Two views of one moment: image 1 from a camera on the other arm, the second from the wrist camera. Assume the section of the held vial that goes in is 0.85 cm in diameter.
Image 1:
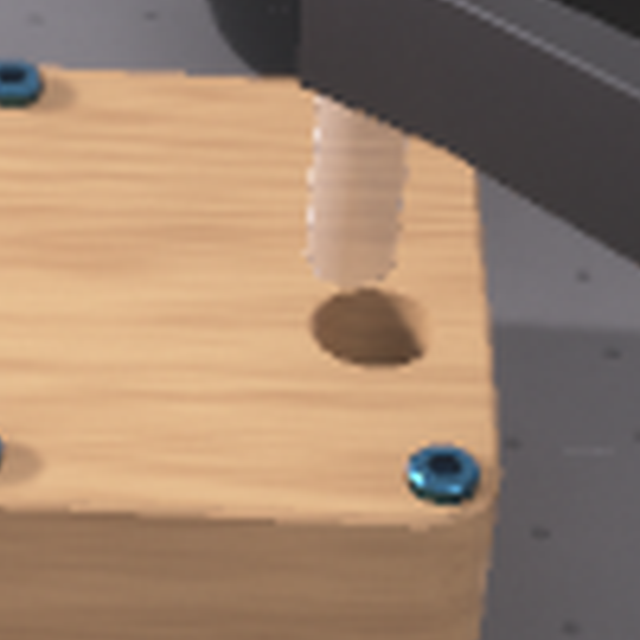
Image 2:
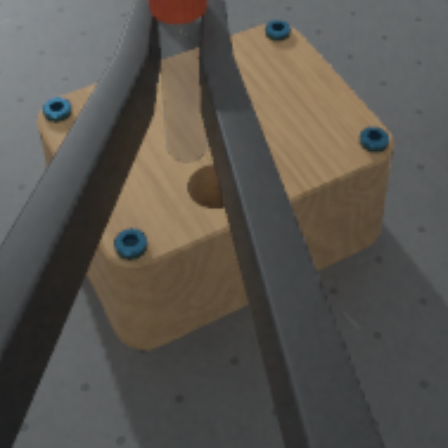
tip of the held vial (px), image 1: [350, 263]
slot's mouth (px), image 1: [374, 327]
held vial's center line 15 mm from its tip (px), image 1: [362, 128]
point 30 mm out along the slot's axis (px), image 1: [400, 64]
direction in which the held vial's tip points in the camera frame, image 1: [-0.06, 0.76, 0.64]
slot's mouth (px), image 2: [215, 186]
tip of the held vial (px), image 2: [187, 149]
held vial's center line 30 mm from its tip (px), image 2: [180, 40]
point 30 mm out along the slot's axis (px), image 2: [212, 85]
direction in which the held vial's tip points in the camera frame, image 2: [0.00, 0.76, 0.65]
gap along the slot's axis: 11 mm
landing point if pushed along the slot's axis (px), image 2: [189, 184]
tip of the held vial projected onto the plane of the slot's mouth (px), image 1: [341, 357]

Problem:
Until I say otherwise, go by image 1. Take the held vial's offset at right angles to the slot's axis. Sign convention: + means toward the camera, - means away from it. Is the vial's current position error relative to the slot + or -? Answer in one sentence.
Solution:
The error is +.
